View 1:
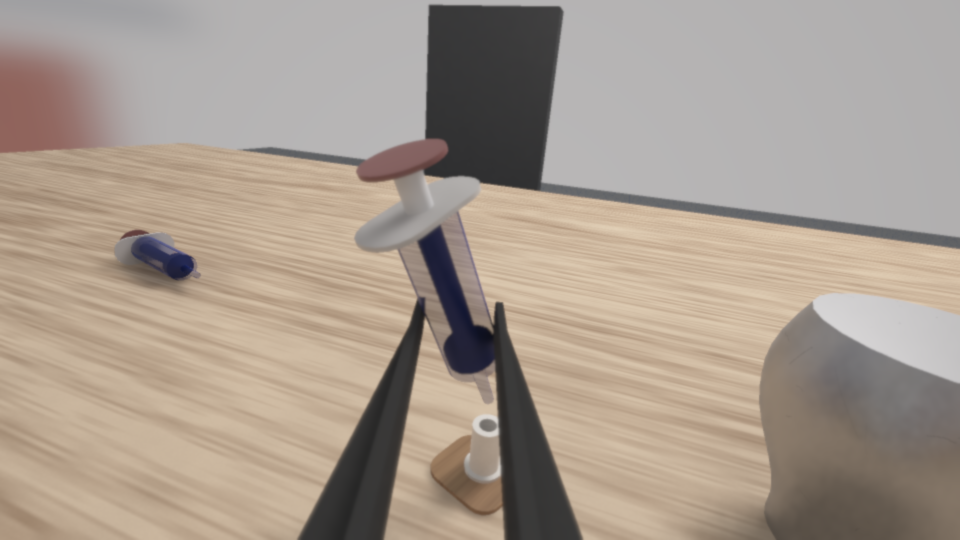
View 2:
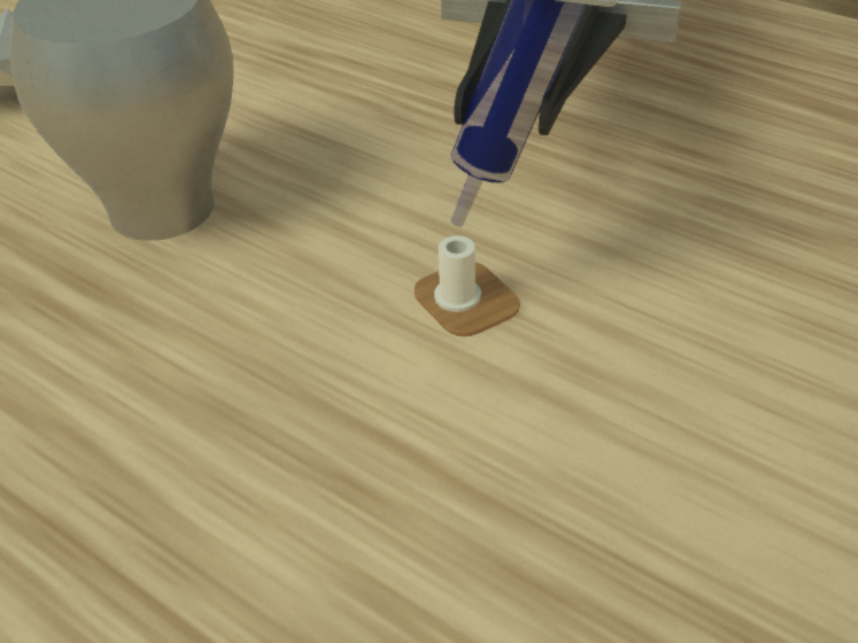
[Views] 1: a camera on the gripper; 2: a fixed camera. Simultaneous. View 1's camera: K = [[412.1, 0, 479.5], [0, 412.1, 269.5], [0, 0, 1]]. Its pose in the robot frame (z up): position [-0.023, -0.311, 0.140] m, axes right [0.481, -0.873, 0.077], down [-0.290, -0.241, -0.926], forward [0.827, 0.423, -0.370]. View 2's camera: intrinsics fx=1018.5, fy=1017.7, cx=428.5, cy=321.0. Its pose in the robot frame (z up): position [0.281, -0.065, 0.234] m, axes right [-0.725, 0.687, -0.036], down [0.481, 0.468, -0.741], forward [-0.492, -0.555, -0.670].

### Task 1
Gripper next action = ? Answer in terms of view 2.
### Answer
Swing the held syringe's rear end 21° left and 6° to the near side, pivoting on its bottom. Move the held syringe 1.6 mm to the far side. Then slide it straight in.
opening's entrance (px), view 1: (488, 425)
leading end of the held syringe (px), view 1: (488, 399)
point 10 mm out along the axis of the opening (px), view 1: (490, 404)
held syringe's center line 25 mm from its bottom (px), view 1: (472, 354)
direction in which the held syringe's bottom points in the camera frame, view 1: [0.24, 0.81, 0.54]
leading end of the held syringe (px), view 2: (456, 223)
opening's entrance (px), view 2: (456, 246)
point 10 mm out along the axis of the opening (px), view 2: (456, 222)
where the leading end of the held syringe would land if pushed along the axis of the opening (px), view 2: (457, 249)
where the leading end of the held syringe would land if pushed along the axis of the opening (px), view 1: (486, 422)
